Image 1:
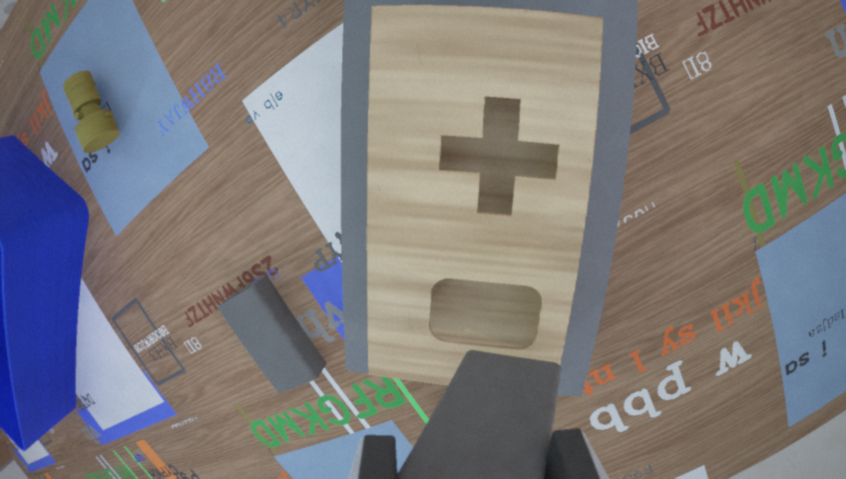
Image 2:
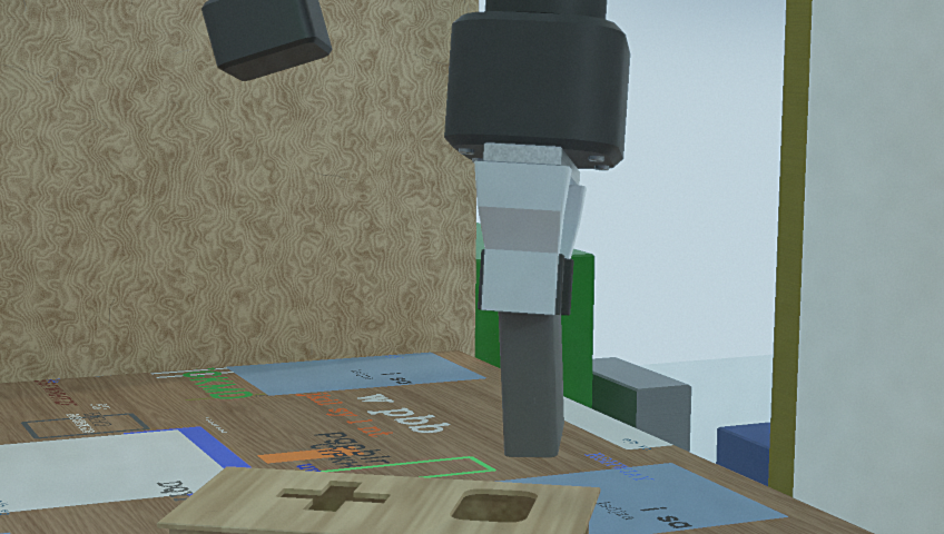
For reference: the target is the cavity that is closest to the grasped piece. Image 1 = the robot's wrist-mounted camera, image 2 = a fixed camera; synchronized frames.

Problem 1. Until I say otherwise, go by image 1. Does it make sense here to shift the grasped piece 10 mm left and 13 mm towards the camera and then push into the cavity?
No. Swing the grasped piece's tail end 10° right and 2° away from the camera, pivoting on its tip. Turn it 2° clockwise, as seen from its tail end. Then make that move, and push it straight in.

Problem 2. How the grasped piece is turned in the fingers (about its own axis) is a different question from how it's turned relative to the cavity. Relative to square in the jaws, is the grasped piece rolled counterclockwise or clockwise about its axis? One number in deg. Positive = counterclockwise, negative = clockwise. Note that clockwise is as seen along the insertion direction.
-1
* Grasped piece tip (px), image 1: x=510, y=379
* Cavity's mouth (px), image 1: x=484, y=315
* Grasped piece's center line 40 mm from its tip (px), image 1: x=482, y=461
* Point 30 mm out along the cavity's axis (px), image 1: x=479, y=361
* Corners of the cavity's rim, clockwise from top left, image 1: x=431, y=276, x=544, y=287, x=534, y=351, x=428, y=340
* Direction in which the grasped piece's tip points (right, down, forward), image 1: [0.34, -0.26, 0.91]
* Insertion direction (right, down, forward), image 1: [0.17, -0.30, 0.94]
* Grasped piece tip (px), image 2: x=534, y=438
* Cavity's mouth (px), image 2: x=494, y=505
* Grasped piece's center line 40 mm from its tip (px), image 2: x=530, y=327
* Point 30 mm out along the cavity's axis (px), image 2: x=495, y=417
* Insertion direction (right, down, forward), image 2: [-0.01, 0.99, 0.14]
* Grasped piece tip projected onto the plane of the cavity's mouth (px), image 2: x=533, y=498
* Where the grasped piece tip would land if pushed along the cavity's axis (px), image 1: x=510, y=346
